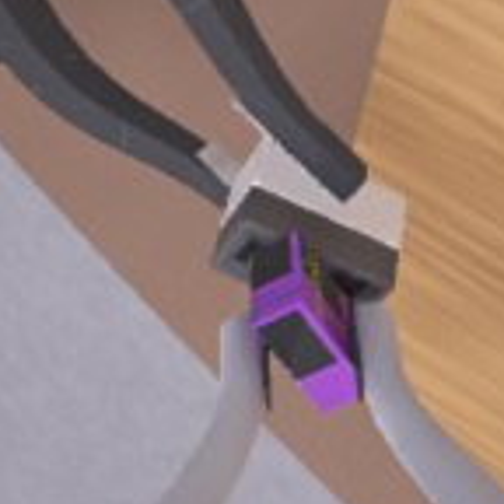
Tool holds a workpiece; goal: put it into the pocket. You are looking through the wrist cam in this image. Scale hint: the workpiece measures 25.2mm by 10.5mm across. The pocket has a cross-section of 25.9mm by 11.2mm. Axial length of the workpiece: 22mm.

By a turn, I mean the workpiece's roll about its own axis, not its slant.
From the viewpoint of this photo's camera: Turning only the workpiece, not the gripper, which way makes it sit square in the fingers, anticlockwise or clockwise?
Clockwise
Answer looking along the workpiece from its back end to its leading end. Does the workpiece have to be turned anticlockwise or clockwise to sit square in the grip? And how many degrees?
Clockwise, 25.9 degrees
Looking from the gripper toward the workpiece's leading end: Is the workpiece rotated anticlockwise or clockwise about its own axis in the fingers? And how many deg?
Anticlockwise, 25.9 degrees
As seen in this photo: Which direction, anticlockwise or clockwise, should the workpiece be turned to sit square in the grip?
Clockwise
